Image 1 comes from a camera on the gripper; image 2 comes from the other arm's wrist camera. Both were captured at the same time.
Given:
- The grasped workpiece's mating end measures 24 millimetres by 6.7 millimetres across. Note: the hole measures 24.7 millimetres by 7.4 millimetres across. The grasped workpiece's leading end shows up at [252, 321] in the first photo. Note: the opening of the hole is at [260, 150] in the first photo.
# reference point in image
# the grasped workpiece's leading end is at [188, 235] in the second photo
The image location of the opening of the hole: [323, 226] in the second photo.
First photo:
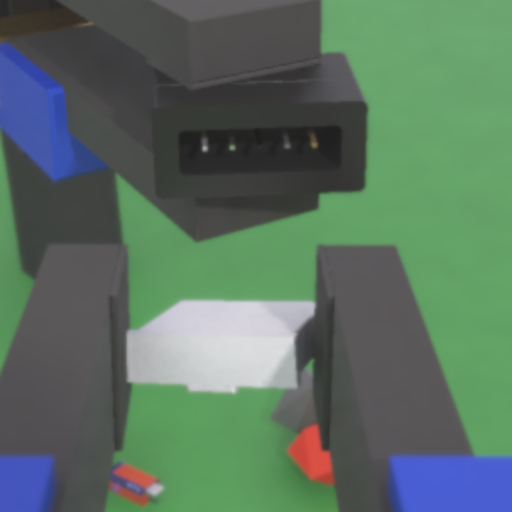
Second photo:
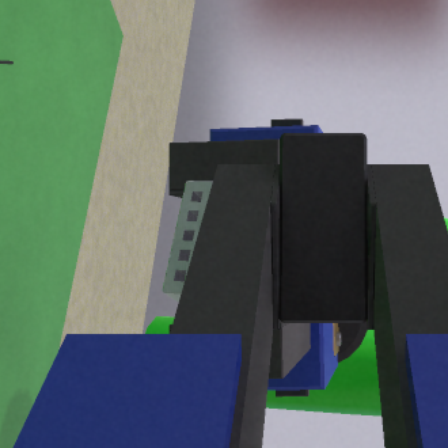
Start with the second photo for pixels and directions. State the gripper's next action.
Tilt the grasped workpiece's back end 16° left and 20° toward the top of the picture, pivoting on its leading end. Twist it 5° clockwise, as seen from its back end. Move the grasped workpiece 27 mm right and 2 mm toward the top of the picture. Then push it straight in.
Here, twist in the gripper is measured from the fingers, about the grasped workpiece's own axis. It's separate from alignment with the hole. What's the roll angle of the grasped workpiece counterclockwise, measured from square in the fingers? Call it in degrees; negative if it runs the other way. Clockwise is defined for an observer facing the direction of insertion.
4
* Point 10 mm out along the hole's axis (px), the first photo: [264, 177]
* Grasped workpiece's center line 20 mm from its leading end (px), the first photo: [210, 358]
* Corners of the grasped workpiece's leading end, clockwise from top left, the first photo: [179, 300], [325, 301], [327, 343], [182, 340]
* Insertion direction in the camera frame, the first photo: [-0.04, -0.40, 0.92]
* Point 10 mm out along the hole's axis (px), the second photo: [323, 225]
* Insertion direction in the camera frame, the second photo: [0.00, -0.12, -0.99]
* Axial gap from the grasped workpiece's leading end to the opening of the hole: 5 mm
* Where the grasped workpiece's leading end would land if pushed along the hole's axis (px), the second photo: [185, 235]
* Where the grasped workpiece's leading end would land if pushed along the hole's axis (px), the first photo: [250, 306]
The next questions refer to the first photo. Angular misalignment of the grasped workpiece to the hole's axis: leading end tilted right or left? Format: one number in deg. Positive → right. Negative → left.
18
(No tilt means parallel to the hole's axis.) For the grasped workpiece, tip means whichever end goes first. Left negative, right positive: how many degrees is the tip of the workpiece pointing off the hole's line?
18°
